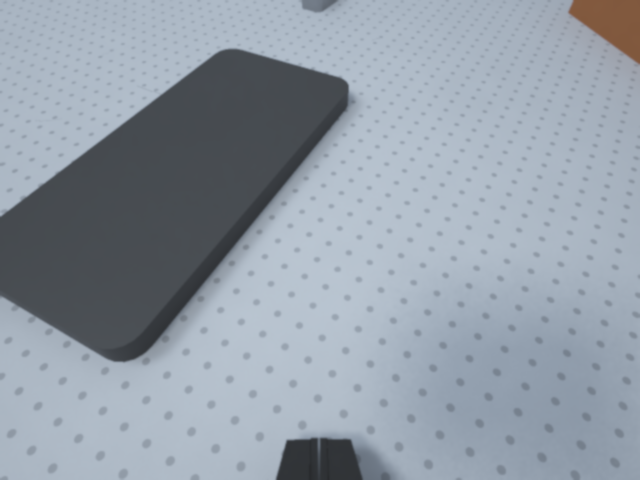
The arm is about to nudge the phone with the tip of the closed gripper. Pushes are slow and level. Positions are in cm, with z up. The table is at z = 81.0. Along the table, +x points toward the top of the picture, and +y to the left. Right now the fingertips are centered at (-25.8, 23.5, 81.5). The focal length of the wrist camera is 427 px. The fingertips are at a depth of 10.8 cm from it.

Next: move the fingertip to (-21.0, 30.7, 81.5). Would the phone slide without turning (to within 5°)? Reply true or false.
false

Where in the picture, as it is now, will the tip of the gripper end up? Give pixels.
(97, 286)

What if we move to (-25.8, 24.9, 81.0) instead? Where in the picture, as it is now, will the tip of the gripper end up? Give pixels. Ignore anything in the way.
(267, 453)

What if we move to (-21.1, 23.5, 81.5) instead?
(319, 289)
